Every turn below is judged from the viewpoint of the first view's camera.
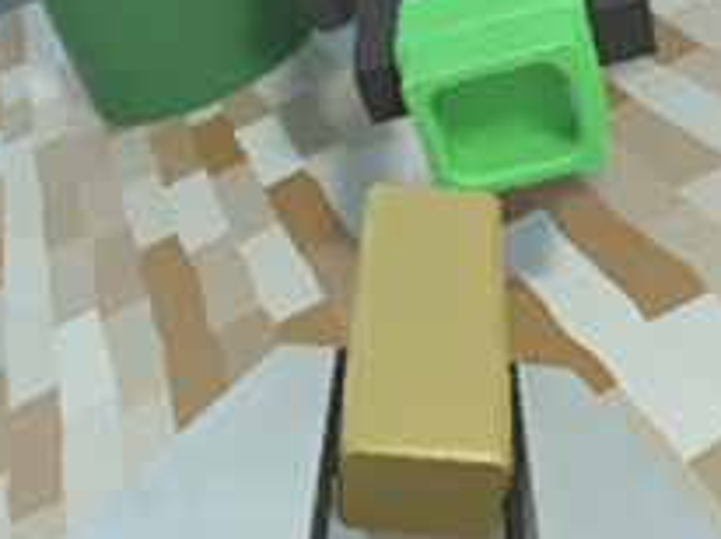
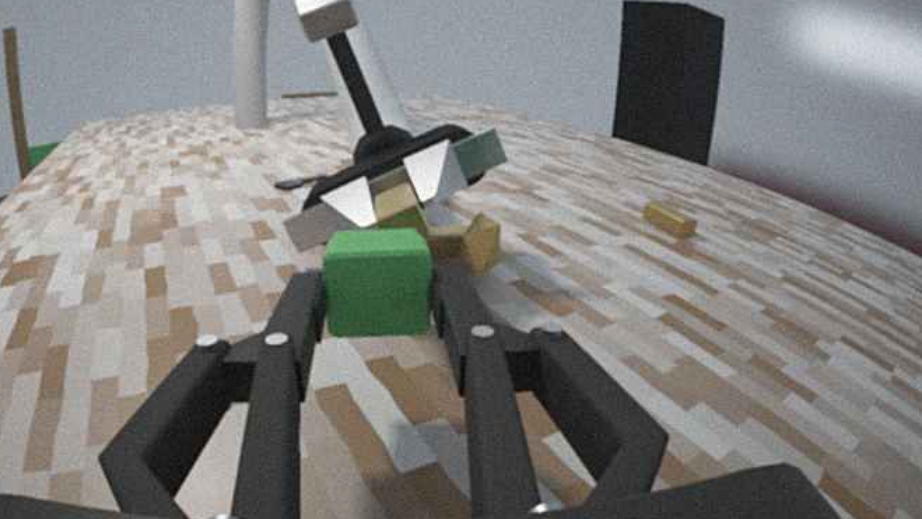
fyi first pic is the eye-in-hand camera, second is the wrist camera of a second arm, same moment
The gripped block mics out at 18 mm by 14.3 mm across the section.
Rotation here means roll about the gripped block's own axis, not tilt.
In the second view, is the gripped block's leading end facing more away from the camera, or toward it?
toward
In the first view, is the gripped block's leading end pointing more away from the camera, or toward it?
away
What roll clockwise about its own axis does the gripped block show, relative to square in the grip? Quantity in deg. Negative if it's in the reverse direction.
0
